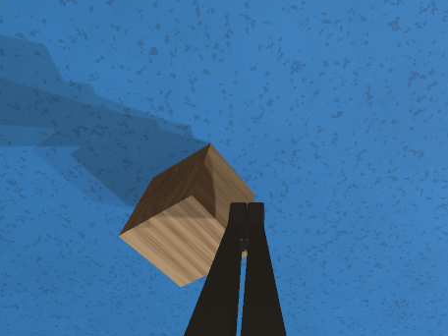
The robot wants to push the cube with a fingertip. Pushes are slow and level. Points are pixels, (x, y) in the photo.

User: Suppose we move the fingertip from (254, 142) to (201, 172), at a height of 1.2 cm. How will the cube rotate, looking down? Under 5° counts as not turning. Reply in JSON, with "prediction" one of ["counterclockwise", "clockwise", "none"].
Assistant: {"prediction": "counterclockwise"}
